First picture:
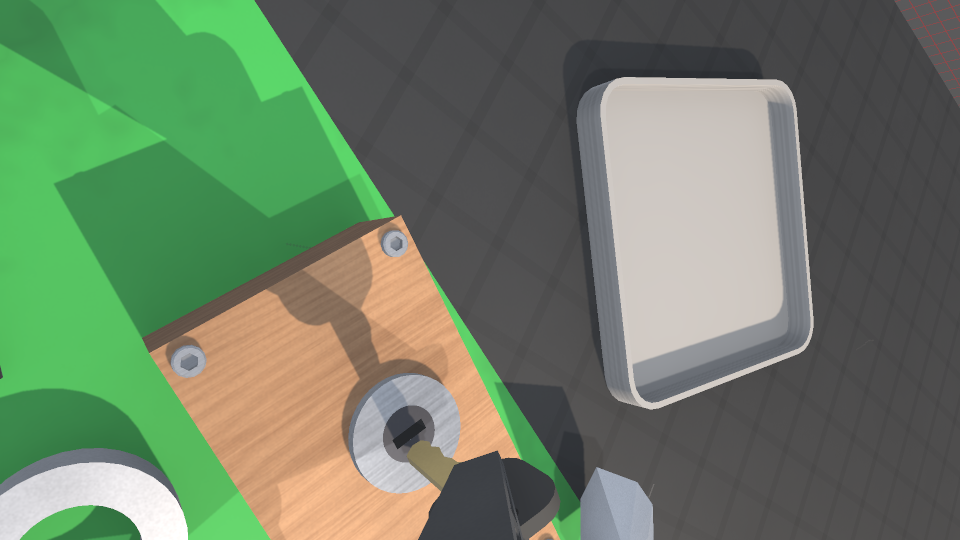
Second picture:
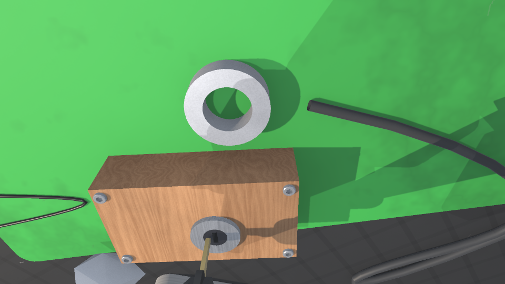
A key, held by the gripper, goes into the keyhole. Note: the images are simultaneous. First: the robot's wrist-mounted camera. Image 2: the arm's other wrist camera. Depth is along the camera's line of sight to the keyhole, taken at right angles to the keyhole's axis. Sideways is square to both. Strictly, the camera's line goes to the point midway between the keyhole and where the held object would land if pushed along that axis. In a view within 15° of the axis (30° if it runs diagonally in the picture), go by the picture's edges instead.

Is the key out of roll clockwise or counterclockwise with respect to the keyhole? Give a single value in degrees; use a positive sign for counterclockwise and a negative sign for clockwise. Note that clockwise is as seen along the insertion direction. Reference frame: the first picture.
-4

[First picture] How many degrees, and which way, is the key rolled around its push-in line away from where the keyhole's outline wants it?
4° clockwise.
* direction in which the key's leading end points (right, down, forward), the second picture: [0.02, -0.51, 0.86]
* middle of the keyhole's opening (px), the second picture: [215, 237]
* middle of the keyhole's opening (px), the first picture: [409, 433]
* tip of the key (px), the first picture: [418, 446]
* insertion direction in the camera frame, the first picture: [-0.52, -0.01, 0.85]
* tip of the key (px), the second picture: [208, 239]
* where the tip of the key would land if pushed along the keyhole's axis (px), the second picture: [208, 237]

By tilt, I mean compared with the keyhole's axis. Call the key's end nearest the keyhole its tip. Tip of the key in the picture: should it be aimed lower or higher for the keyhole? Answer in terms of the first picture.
lower

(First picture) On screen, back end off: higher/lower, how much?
Lower, 4°
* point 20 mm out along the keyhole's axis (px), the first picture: [446, 454]
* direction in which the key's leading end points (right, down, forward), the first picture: [-0.48, -0.06, 0.88]

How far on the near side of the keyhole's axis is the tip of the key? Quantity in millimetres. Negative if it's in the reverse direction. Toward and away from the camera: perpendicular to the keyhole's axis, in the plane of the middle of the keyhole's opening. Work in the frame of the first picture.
-3

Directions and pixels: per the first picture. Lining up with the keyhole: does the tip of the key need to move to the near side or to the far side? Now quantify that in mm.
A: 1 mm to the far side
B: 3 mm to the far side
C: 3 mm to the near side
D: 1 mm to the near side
C
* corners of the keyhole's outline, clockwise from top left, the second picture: [211, 232], [216, 232], [218, 242], [213, 242]
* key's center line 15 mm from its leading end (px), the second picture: [205, 260]
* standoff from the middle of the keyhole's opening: 1 mm
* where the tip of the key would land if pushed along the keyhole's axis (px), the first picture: [416, 445]
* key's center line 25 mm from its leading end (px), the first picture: [462, 482]
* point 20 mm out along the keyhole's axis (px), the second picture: [212, 267]

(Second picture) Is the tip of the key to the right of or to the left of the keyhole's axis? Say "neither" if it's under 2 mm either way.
left

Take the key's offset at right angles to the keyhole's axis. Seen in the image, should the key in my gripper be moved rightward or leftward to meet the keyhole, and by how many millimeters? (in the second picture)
Rightward, 4 mm
